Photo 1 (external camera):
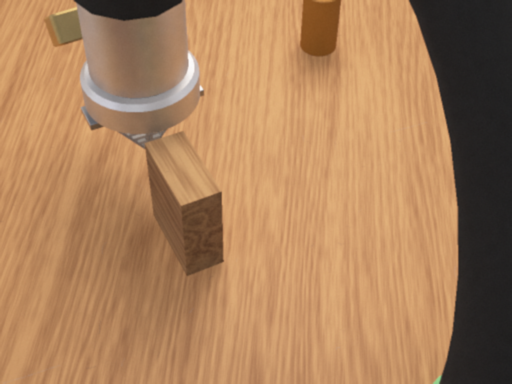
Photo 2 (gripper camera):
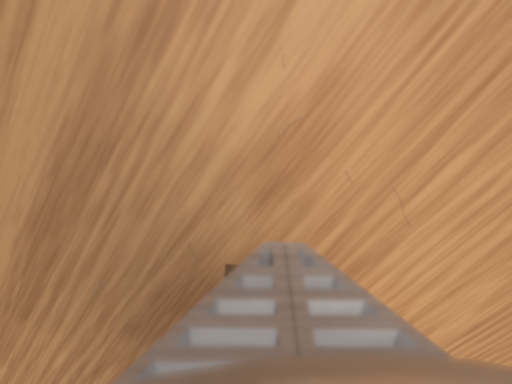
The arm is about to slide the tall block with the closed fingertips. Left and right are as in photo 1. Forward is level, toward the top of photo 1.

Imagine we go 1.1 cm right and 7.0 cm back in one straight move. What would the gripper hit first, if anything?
The tall block
